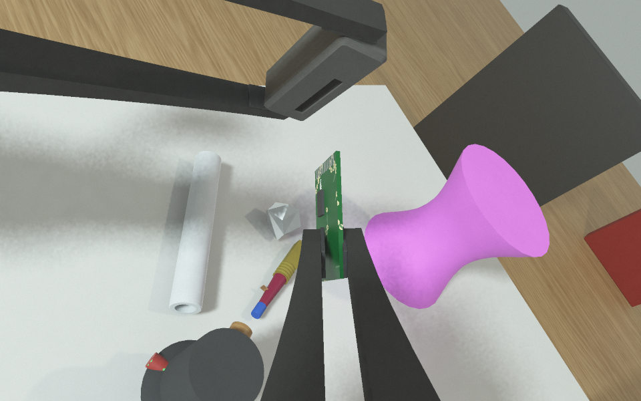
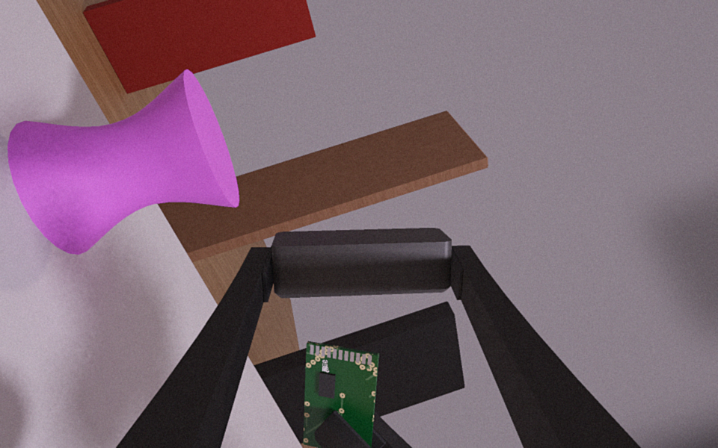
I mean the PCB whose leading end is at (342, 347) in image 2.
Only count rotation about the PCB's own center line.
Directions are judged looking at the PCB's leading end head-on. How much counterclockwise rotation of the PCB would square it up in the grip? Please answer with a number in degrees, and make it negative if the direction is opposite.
-17
